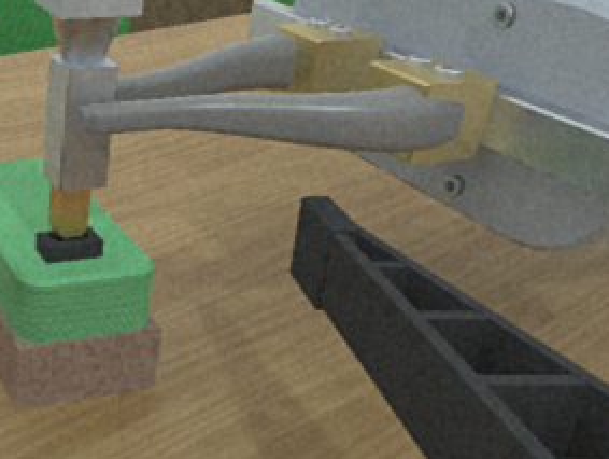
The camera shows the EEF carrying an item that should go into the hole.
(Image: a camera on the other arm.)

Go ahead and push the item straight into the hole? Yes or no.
Yes. It's lined up and straight, so guide it straight in.
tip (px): [70, 234]
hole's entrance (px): [69, 235]
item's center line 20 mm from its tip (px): [76, 148]
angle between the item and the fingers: 90.0°

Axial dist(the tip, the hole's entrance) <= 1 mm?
yes
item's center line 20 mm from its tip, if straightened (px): [76, 148]
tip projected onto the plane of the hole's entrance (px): [69, 235]
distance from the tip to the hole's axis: 0.0 mm
